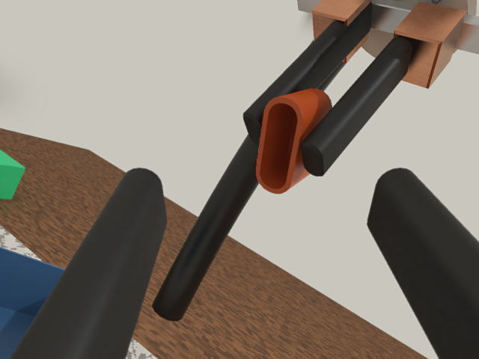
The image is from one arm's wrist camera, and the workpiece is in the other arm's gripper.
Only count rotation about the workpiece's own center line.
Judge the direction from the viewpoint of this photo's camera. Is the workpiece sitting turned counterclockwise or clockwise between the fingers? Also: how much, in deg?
Counterclockwise, 5.8 deg
